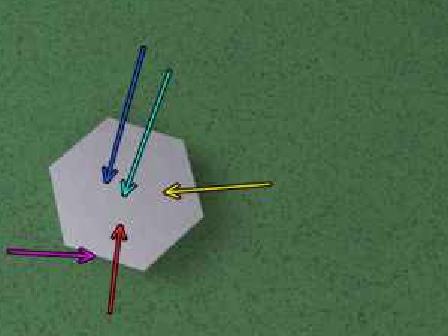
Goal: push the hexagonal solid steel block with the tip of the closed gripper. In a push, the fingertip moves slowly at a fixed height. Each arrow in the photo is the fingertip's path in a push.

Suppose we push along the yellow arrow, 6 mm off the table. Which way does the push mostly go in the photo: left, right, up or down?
left

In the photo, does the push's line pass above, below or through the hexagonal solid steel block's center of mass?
Through it

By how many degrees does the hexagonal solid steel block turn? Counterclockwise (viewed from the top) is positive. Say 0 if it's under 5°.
0
